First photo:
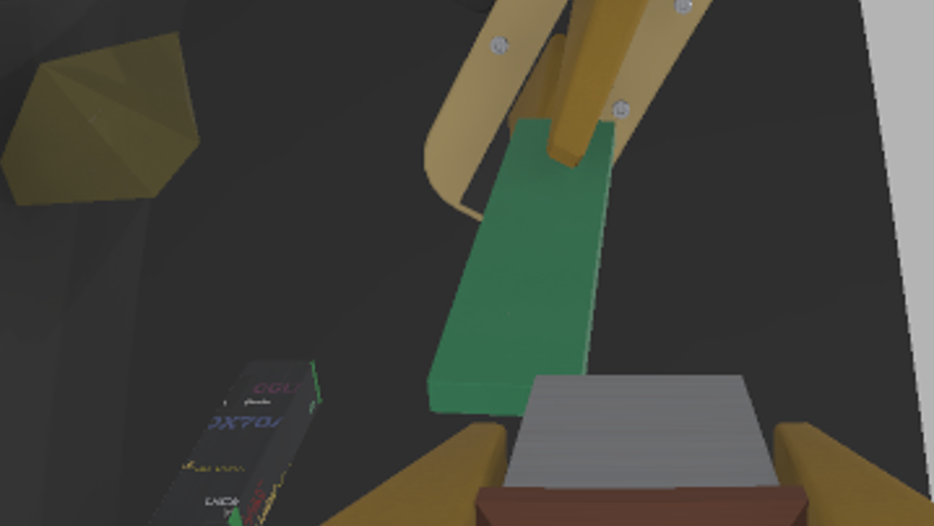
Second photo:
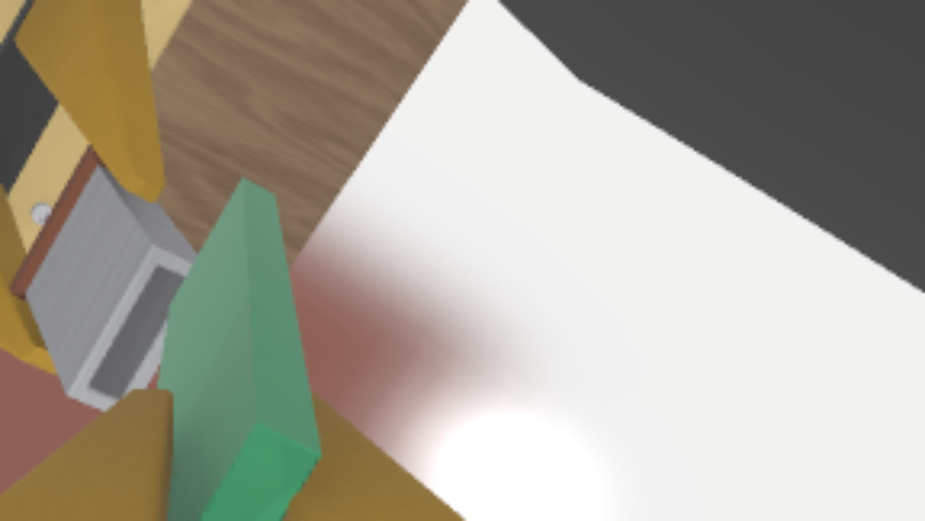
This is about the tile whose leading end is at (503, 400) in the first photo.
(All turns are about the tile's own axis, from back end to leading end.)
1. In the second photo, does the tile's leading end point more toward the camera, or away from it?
Away
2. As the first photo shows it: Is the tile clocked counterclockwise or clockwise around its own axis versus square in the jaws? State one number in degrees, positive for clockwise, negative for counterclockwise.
-27.7
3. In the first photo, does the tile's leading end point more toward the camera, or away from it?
Toward
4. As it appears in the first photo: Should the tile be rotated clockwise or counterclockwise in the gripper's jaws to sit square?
Clockwise
